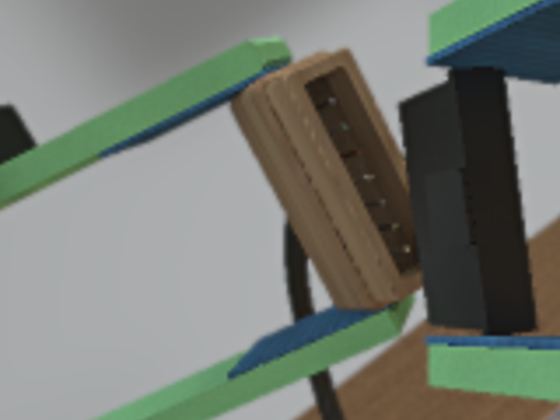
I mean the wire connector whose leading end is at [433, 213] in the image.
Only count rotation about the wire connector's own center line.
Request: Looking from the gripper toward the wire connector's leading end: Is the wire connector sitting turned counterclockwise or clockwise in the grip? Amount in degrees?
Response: 10 degrees counterclockwise
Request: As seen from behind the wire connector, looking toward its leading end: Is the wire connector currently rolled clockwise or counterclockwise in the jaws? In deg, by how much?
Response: 10 degrees counterclockwise
